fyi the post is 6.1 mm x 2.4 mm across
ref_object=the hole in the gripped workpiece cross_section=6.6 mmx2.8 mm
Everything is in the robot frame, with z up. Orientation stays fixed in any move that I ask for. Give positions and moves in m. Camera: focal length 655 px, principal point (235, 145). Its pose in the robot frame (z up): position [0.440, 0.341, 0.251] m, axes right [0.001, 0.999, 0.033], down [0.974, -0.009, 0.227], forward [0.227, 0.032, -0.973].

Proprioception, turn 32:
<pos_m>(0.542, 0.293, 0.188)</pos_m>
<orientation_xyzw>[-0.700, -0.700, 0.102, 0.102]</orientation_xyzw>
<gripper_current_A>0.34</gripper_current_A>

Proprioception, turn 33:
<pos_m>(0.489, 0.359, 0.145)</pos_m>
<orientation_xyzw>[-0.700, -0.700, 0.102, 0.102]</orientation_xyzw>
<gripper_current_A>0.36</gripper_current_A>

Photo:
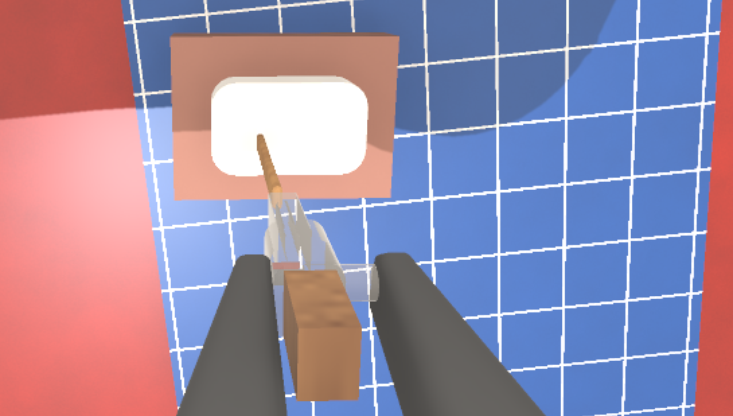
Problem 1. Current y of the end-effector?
0.359
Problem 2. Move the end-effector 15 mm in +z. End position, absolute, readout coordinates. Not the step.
(0.489, 0.359, 0.160)
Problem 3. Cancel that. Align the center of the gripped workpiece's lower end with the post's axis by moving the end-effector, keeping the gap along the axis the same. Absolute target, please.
(0.489, 0.359, 0.145)
